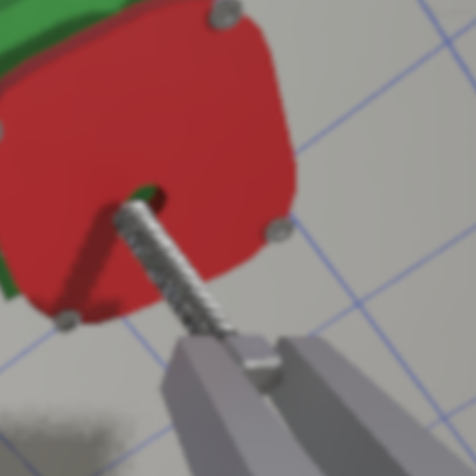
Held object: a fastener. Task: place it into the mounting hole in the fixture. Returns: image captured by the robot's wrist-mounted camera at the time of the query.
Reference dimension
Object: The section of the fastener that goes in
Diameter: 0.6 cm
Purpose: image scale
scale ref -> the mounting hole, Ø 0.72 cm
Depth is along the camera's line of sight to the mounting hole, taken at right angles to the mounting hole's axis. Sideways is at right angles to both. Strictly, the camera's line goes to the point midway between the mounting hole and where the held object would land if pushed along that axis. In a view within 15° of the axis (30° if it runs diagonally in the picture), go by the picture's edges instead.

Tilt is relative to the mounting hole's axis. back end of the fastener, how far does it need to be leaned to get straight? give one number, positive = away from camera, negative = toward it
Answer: -13°
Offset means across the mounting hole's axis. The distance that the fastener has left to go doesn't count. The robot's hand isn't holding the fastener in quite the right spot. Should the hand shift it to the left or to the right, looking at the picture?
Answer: It should shift it to the right.
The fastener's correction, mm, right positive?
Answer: 3.2 mm
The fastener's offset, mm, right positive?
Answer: -3.2 mm
